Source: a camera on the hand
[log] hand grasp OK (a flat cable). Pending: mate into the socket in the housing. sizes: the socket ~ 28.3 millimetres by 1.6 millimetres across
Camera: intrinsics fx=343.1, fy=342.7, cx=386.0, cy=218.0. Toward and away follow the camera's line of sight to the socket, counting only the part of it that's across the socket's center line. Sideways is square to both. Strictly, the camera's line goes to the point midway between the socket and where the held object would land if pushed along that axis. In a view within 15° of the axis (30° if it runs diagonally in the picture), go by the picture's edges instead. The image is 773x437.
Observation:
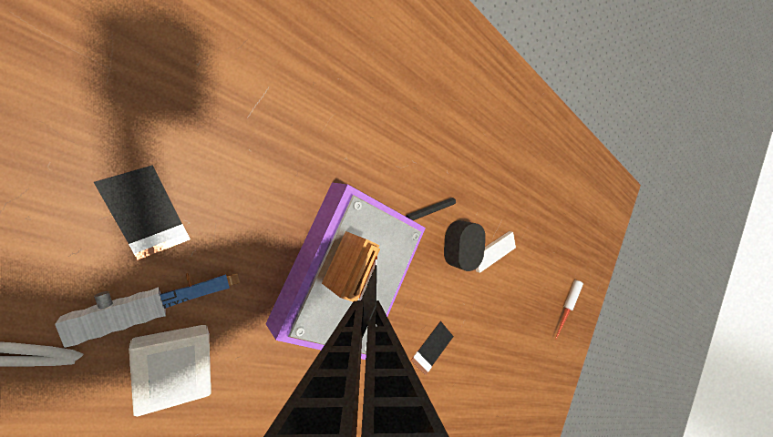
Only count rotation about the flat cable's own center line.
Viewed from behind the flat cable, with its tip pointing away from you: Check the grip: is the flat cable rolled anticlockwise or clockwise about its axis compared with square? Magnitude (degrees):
clockwise, 20°

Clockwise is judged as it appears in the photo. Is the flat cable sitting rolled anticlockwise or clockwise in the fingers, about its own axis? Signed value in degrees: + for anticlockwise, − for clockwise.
-20

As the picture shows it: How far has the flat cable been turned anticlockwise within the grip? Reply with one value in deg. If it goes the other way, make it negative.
-20
